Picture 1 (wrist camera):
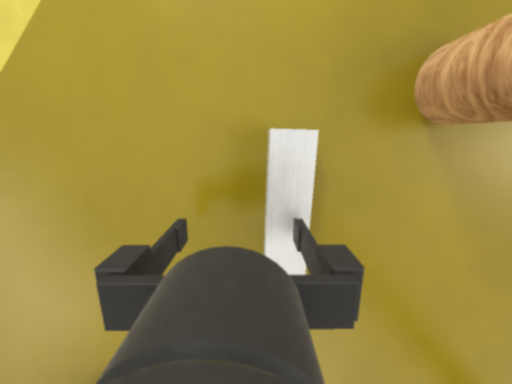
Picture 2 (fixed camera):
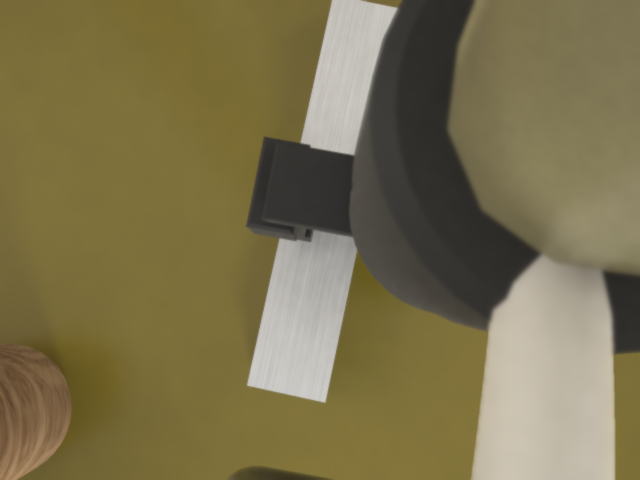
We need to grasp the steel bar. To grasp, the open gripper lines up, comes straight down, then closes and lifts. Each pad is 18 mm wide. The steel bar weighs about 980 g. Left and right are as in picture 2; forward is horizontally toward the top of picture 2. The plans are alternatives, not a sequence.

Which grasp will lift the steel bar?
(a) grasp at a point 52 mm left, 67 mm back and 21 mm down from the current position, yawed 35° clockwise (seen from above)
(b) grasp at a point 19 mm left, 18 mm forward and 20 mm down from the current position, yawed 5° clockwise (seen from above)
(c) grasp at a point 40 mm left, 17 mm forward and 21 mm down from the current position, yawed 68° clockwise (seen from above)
(b)

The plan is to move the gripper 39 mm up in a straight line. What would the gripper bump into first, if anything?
Nothing

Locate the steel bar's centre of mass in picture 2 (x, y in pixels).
[329, 196]
